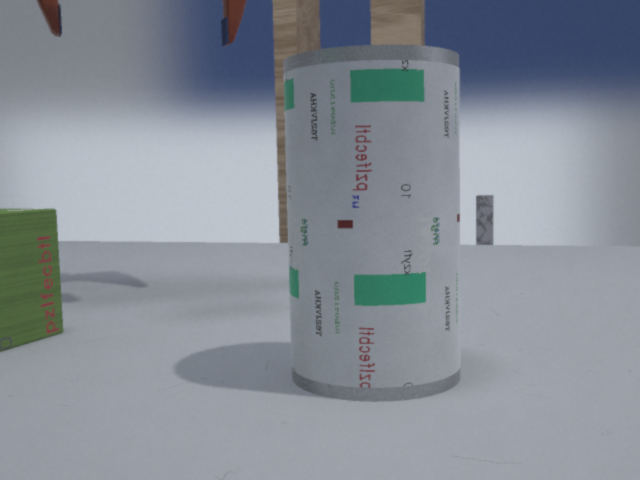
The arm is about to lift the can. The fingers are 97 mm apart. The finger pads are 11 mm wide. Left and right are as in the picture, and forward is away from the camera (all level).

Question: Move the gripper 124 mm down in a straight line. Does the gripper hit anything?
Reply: No.
